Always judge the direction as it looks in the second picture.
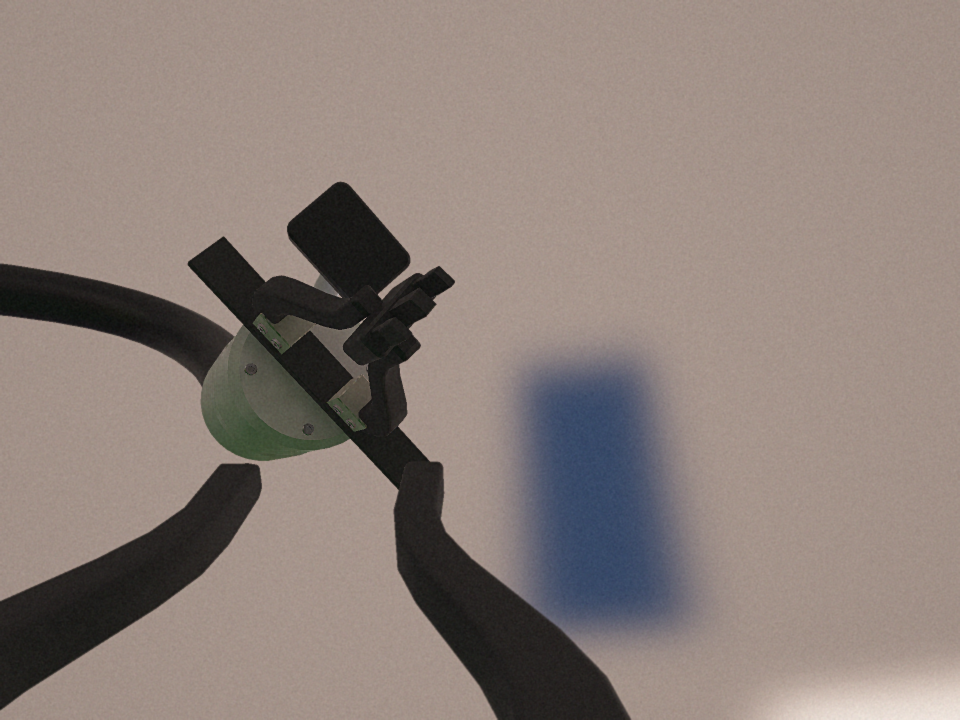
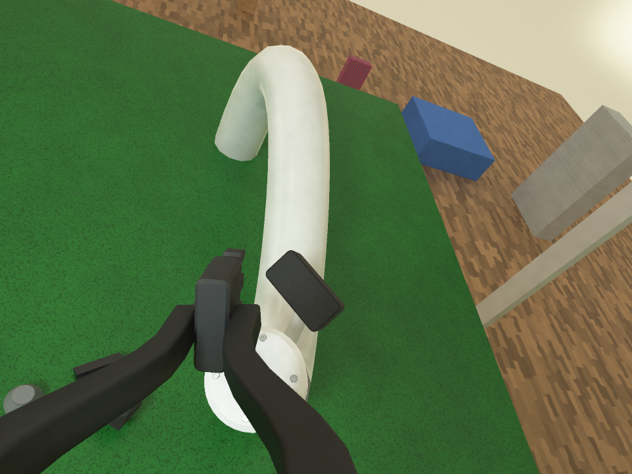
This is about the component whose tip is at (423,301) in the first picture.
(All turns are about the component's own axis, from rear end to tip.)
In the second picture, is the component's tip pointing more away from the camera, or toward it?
Away

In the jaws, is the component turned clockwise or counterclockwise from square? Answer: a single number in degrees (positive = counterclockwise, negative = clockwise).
-7
